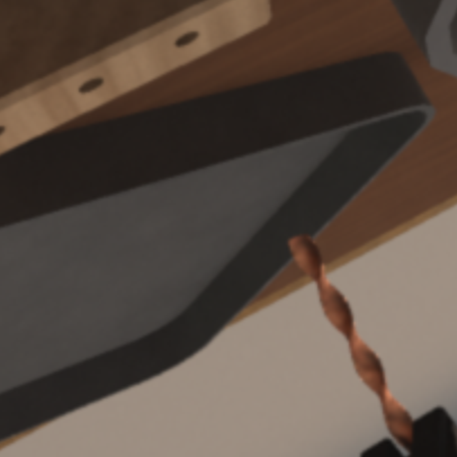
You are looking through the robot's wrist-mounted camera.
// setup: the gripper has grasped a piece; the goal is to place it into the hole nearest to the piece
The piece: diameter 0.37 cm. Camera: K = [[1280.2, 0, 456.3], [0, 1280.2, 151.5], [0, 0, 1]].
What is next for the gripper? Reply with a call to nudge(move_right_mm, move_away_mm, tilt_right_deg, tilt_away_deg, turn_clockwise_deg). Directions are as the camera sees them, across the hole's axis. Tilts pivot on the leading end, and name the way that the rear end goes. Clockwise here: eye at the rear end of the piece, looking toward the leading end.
nudge(0.0, 0.0, 0, 0, 0)

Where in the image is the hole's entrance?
(186, 39)

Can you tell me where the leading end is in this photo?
(297, 238)

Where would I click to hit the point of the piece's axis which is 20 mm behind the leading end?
(365, 360)

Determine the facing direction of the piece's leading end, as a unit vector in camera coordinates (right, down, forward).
[-0.50, -0.84, 0.21]

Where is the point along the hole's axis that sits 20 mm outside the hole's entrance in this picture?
(249, 151)

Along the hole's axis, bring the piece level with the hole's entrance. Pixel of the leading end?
(187, 39)

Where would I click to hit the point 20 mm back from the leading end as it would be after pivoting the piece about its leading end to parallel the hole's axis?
(365, 360)

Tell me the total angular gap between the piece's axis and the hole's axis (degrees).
0.4
